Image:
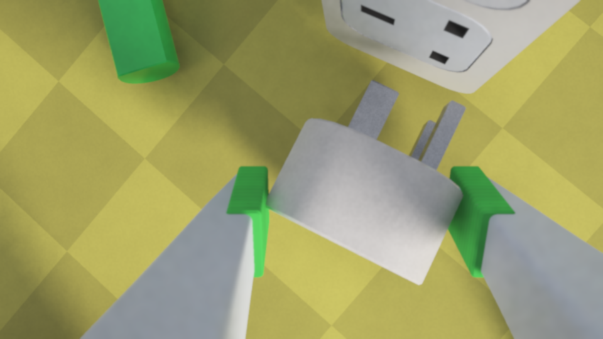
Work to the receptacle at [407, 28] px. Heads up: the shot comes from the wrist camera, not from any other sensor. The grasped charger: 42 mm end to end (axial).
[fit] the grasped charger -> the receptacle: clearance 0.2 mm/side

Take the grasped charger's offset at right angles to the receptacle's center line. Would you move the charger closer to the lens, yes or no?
Yes

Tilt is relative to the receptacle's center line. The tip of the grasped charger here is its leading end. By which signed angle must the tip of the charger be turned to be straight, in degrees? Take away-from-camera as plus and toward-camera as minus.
-6°

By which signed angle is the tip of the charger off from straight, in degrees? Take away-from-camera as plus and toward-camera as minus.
+6°

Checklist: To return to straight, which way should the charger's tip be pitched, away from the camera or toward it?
The tip should be pitched 6° toward the camera.

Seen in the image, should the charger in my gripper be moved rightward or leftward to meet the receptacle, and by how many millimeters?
Leftward, 8.1 mm
